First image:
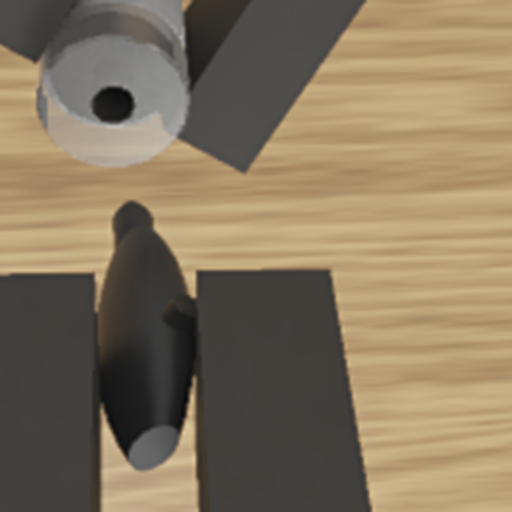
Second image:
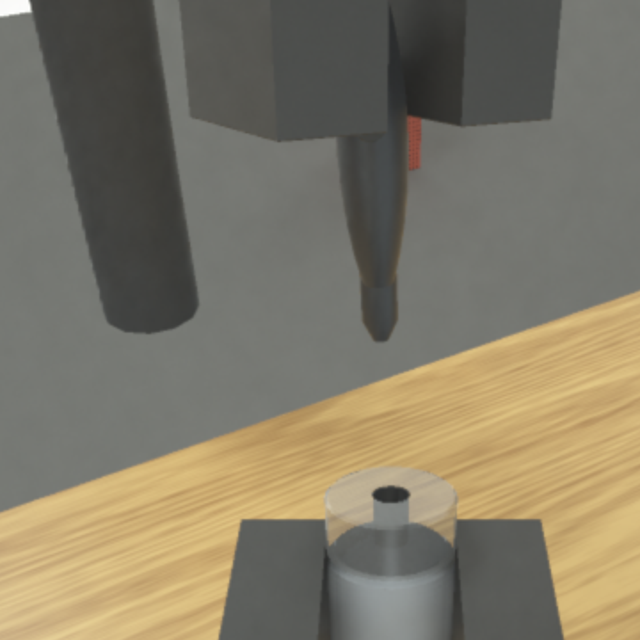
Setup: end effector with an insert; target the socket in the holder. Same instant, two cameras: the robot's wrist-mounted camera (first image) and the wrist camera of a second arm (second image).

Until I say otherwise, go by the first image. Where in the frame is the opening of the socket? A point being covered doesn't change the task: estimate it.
[113, 105]
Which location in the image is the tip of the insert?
[131, 207]
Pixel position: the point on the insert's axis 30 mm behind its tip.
[150, 410]
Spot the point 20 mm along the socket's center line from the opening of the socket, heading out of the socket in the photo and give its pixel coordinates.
[114, 208]
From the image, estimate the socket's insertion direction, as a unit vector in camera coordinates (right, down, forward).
[-0.03, -0.65, 0.76]
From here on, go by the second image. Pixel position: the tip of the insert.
[380, 339]
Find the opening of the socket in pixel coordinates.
[391, 494]
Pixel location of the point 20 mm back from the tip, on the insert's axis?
[372, 151]
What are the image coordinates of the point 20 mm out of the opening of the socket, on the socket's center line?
[391, 341]
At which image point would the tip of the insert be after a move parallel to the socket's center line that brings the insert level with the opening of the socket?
[381, 499]
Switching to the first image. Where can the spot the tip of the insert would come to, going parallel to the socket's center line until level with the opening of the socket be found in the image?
[128, 100]
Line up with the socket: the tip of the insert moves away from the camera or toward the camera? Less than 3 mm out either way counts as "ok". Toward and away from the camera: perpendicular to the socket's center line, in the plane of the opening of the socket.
ok
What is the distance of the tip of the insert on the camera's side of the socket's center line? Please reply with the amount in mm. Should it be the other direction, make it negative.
0.6
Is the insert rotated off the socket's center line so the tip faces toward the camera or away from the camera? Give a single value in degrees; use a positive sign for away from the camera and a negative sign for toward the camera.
0
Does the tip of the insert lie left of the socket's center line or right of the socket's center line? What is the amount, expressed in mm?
Right, 1.8 mm
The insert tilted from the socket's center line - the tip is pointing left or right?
Left
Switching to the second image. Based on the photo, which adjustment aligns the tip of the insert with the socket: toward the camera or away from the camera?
Away
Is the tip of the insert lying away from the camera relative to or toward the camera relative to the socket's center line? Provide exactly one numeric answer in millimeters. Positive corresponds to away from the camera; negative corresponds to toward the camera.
-1.4
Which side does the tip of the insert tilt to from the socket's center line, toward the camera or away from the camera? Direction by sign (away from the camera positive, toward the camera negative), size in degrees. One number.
1
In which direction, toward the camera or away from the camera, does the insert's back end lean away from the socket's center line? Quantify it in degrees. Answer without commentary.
Toward, 1 degree
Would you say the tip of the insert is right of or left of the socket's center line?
Left
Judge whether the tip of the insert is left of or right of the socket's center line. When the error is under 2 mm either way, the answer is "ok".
ok
